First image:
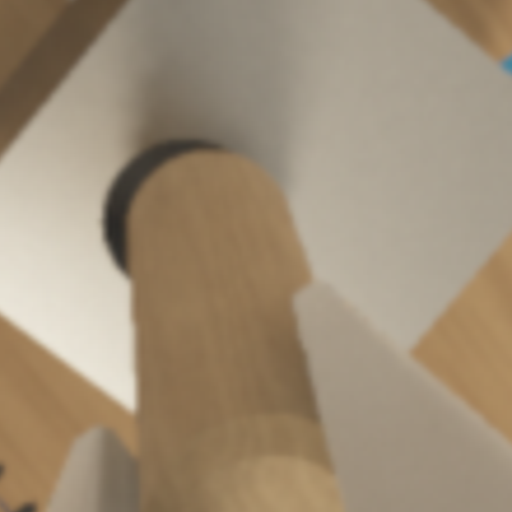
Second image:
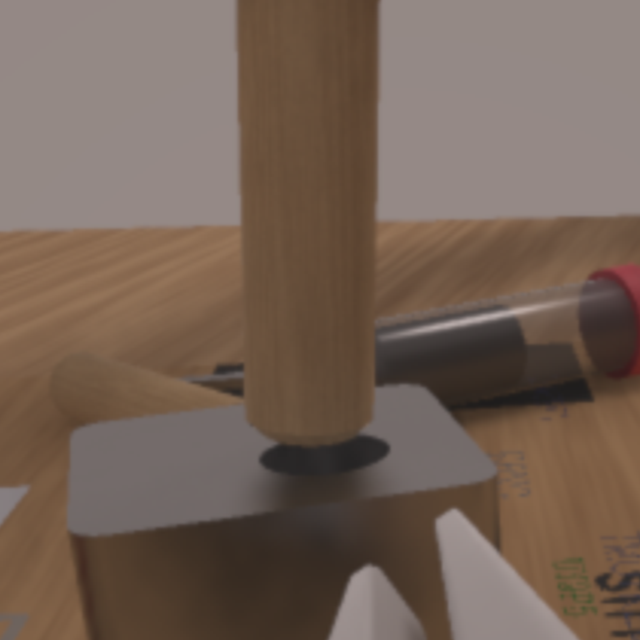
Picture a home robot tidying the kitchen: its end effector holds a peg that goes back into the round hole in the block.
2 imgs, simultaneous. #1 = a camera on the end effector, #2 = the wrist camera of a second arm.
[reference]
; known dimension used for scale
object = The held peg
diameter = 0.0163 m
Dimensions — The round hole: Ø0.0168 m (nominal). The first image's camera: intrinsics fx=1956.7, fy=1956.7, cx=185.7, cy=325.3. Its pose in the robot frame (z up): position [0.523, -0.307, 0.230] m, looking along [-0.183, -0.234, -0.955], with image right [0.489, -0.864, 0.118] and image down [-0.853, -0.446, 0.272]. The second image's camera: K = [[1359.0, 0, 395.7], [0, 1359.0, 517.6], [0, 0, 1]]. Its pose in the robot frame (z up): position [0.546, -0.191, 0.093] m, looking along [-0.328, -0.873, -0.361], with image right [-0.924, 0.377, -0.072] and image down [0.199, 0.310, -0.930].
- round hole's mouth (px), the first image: [183, 220]
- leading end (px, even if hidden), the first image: [209, 225]
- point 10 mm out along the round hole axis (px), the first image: [196, 243]
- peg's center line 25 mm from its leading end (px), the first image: [224, 304]
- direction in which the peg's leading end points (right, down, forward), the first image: [-0.04, -0.32, 0.95]
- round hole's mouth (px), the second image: [324, 453]
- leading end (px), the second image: [309, 430]
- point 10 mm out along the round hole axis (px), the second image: [317, 377]
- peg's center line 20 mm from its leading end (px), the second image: [308, 274]
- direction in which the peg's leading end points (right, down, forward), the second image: [-0.02, 0.93, 0.37]
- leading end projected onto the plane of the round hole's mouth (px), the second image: [311, 451]
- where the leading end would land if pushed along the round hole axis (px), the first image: [205, 219]

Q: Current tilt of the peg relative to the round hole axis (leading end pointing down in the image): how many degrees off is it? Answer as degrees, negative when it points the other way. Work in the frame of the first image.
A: -3

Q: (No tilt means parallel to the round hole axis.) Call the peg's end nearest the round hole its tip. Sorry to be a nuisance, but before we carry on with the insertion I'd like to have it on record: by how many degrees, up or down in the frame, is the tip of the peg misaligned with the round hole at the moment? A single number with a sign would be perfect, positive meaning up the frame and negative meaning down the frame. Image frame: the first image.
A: +3°

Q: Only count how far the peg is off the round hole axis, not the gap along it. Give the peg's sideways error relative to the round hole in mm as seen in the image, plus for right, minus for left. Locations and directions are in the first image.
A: +2.2 mm

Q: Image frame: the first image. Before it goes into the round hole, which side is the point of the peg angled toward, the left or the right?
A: It's angled toward the right.

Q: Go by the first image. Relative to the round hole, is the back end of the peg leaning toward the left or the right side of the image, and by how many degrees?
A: Toward the left side, 4 degrees
